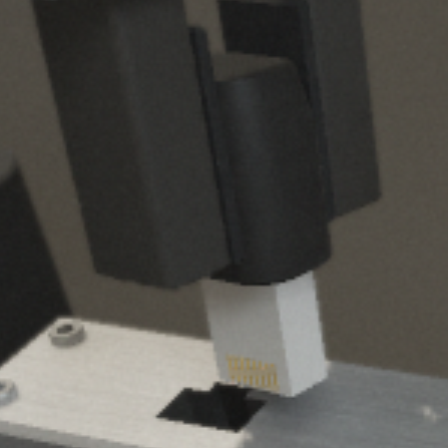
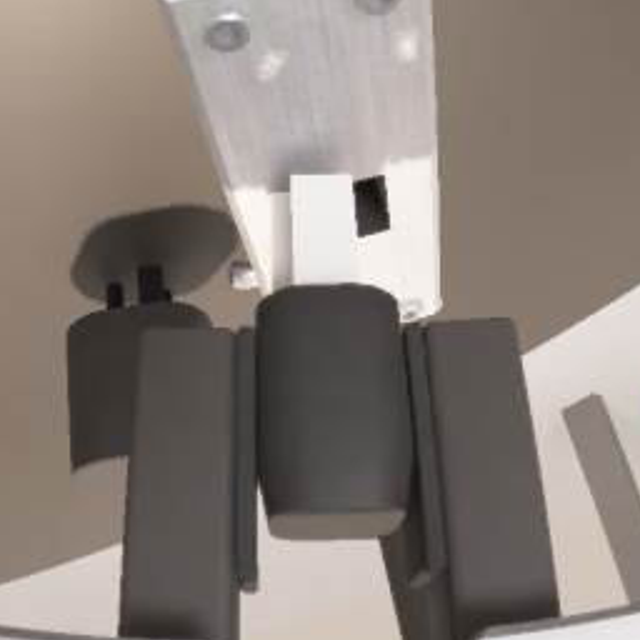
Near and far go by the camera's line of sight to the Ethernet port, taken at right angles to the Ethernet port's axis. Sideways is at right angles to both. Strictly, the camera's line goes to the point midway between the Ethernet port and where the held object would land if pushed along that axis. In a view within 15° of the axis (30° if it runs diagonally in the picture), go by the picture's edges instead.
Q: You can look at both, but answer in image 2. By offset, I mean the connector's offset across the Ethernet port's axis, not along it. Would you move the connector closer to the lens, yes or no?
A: No
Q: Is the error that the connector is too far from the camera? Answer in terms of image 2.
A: No
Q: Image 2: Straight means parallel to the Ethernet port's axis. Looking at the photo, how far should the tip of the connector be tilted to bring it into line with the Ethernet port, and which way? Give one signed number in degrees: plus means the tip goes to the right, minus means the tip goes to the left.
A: -9°
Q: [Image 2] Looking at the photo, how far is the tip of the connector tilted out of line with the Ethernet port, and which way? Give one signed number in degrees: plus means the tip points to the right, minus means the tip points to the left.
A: 9°
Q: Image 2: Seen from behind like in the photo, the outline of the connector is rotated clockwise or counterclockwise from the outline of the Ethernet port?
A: clockwise
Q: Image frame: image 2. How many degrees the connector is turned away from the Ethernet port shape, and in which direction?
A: 9° clockwise
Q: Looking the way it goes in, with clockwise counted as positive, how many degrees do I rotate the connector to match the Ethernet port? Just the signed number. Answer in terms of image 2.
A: -9
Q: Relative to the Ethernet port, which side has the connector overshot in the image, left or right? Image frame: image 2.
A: Left
